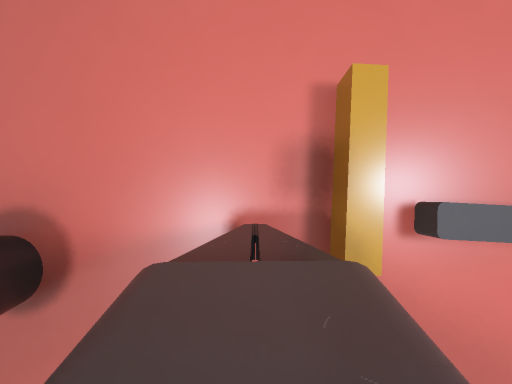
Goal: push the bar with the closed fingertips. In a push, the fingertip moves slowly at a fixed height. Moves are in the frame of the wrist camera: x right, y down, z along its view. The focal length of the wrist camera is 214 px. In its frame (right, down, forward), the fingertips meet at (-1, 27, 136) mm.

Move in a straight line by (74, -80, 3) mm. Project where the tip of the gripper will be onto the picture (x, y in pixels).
(369, 110)

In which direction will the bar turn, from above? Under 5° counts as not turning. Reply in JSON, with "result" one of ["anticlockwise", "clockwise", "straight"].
{"result": "clockwise"}
